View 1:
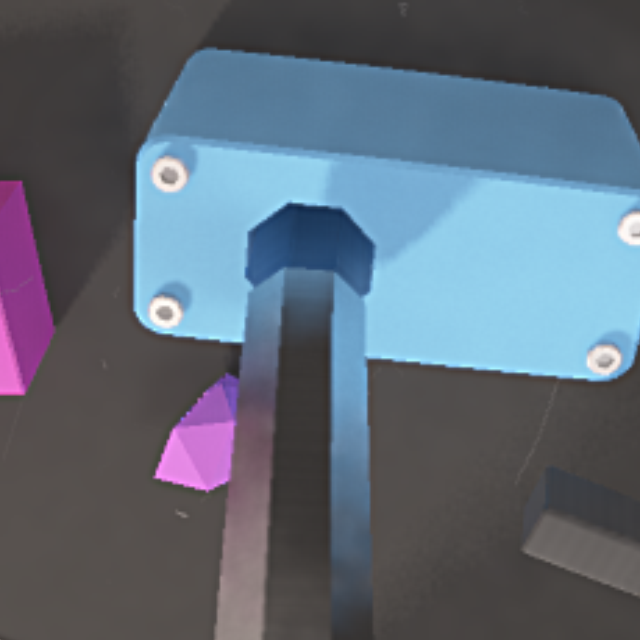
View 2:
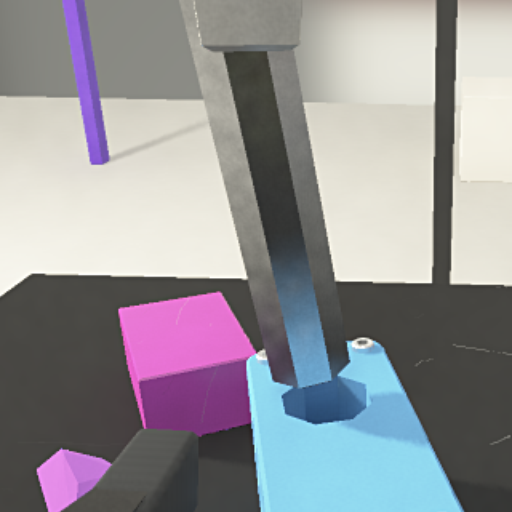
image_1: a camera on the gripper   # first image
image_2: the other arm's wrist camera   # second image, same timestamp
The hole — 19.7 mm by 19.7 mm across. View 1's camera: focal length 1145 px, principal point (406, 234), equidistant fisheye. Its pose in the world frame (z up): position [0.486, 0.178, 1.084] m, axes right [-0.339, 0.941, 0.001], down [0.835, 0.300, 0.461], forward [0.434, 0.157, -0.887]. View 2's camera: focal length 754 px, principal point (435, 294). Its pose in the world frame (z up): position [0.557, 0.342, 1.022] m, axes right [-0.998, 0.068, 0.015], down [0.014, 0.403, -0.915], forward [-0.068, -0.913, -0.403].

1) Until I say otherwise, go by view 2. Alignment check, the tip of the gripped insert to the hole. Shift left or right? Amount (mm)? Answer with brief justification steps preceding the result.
Tip at (309, 365), hole at (327, 398)
Gap along the axis ≈ 9.3 mm
Pushed straight in, it lands at (312, 401)
Its miss has a component of 15.1 px left
Scale that way ≈ 4.45 px/mm
Offset = 15.1 / 4.45 = 3.4 mm
Answer: 3.4 mm right

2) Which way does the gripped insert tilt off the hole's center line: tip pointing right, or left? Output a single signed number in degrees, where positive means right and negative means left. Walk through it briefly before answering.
Tip at (309, 365)
50 mm back along its center line: (263, 148)
If it were straight, that would be at (296, 140)
The difference has a component of 32.8 px left
At about 5.29 px/mm, that's 32.8 / 5.29 = 6.2 mm
Its rear end leans asin(6.2 / 50) = 7° that way, so its tip points right
Answer: 7

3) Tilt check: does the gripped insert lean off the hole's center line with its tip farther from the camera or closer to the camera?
Farther

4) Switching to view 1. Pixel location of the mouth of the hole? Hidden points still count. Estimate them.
(309, 262)

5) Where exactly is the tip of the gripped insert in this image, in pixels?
(305, 313)

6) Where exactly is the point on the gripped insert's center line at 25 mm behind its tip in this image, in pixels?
(300, 433)

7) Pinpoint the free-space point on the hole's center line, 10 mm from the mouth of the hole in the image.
(304, 295)

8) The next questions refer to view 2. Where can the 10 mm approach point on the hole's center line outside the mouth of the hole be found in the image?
(325, 360)

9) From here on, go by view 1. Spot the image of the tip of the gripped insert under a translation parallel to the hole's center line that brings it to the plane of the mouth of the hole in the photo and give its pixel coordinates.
(309, 281)

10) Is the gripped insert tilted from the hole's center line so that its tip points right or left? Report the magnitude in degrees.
4° left

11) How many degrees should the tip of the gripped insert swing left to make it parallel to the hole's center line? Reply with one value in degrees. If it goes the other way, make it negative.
-4
